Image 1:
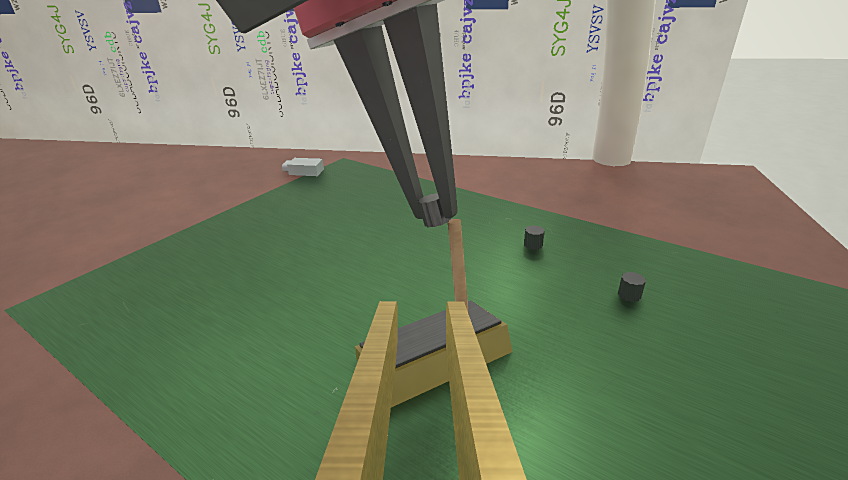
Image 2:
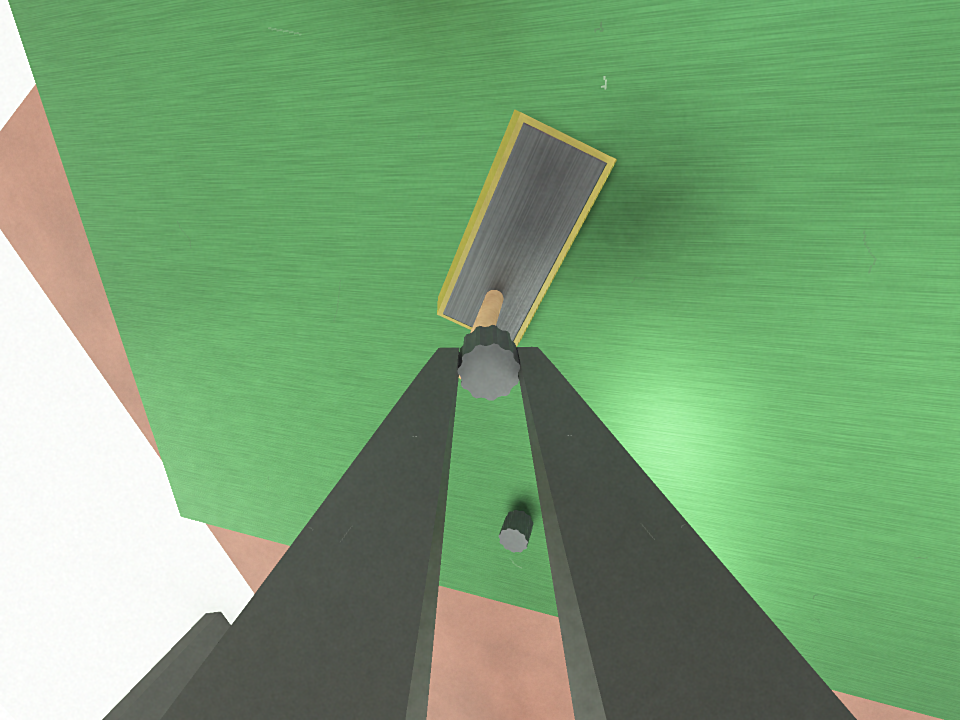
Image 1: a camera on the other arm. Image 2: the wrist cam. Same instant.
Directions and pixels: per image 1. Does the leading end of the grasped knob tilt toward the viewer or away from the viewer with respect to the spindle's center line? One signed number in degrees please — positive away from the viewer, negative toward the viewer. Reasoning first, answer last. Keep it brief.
Leading end at (437, 221)
10 mm back along its center line: (433, 206)
If it were straight, that would be at (436, 205)
The difference has a component of 0.1 px away from the viewer
At about 0.51 px/mm, that's 0.1 / 0.51 = 0.2 mm
Its back end leans asin(0.2 / 10) = 1° that way, so its leading end points toward the viewer
=> -1

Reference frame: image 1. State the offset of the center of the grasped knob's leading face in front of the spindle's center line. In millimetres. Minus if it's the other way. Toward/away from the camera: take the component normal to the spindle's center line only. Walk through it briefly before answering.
Image 1: leading end at (437, 221), spindle at (454, 221)
Image 2: leading end at (488, 351), spindle at (468, 371)
Let g be the gap along the axis, d the offset away from image 1's camera, and s the offset to the right in image 1
s ≈ -9.7 mm
In image 1 it looks 0.5 mm out along the axis: 0.94 g + 0.33 d + 0.01 s = 0.5
In image 2 it looks 3.5 mm across the axis (right is positive): 0.82 d - 0.58 s = 3.5
Solving: g = 1.5 mm, d = -2.6 mm
=> 2.6

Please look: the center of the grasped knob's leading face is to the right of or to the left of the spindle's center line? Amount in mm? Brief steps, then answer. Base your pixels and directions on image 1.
Leading end at (437, 221), spindle at (454, 221)
Gap along the axis ≈ 1.5 mm
Pushed straight on, it lands at (438, 224)
Its miss has a component of 16.2 px to the left
Scale that way ≈ 1.67 px/mm
Offset = 16.2 / 1.67 = 9.7 mm
=> left, 9.7 mm
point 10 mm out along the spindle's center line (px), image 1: (452, 205)
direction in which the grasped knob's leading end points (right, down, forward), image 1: [0.27, 0.90, 0.34]
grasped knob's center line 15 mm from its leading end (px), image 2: (489, 372)
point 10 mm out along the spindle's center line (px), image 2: (462, 387)
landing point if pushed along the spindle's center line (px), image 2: (488, 349)
